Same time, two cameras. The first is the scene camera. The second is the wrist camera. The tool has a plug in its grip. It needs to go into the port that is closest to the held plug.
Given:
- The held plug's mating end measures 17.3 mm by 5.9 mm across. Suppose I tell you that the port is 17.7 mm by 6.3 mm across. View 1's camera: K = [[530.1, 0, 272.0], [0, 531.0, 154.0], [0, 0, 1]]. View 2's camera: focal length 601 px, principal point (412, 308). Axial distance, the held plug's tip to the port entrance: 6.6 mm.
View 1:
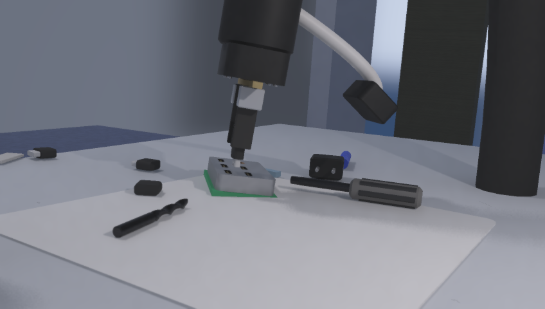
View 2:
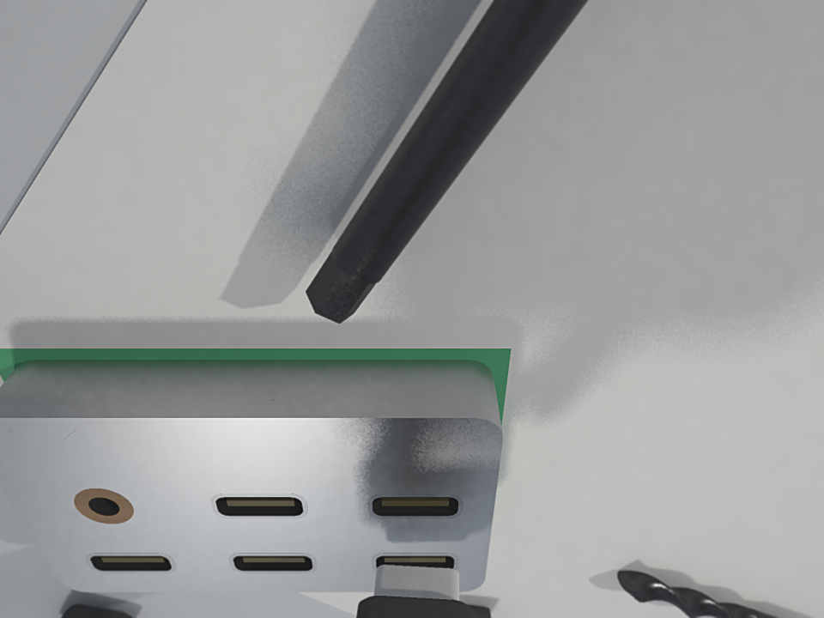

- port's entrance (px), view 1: (228, 171)
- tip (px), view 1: (235, 166)
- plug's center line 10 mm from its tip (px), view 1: (237, 156)
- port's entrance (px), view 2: (415, 563)
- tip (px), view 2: (417, 573)
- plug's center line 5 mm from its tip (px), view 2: (416, 596)
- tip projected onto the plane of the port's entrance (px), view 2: (417, 545)
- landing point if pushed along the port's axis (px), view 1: (234, 172)
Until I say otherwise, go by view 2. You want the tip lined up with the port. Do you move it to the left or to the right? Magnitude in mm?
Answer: 0.6 mm left
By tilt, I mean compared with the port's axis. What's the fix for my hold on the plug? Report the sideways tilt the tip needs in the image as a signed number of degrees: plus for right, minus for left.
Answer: -3°
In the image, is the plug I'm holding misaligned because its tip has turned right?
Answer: Yes
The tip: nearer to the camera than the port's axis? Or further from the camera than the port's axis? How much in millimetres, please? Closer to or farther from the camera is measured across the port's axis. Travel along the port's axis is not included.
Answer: 6.8 mm nearer
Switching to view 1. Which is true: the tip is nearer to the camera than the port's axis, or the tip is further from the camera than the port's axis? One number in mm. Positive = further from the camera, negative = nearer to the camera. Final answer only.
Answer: 0.5
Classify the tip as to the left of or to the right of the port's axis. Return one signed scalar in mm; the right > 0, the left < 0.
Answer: 6.8
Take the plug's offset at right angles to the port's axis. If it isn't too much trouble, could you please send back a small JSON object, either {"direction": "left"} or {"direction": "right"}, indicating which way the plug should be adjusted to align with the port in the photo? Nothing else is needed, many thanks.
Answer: {"direction": "left"}
